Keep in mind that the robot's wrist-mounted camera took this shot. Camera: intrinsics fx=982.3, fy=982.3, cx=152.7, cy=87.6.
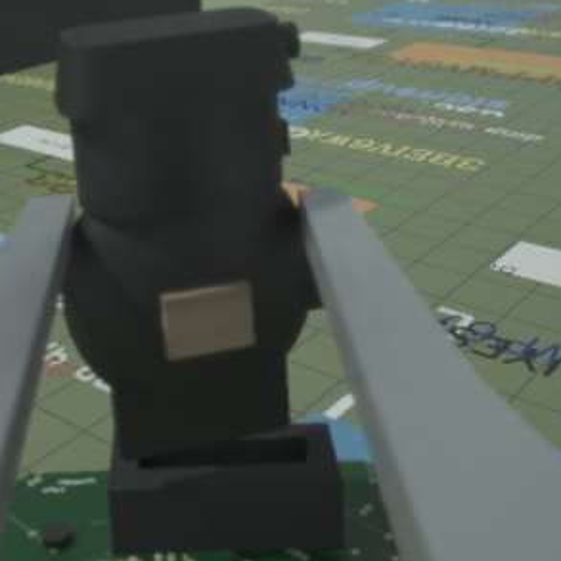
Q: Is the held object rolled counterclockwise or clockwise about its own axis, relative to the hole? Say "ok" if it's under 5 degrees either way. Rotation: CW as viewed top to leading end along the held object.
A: counterclockwise

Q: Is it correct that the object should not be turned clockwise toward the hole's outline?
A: No

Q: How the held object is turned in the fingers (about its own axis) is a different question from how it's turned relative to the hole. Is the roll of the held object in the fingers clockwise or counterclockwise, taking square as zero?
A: counterclockwise

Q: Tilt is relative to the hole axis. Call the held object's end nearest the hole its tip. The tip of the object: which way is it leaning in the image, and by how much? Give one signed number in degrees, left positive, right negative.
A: -2°

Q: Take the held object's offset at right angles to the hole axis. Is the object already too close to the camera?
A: Yes

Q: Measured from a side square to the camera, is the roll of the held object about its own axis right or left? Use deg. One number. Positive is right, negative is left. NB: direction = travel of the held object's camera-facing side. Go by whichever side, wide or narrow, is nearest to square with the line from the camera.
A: 12

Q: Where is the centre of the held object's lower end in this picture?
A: (203, 435)

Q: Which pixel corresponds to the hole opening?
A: (222, 452)

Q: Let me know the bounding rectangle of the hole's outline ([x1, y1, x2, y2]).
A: [135, 436, 311, 469]

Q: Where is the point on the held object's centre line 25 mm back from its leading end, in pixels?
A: (190, 285)

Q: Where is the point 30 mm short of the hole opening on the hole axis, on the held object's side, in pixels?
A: (213, 282)

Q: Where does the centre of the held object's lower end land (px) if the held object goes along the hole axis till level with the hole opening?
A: (205, 482)

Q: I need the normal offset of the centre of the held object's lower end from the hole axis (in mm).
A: 7.8
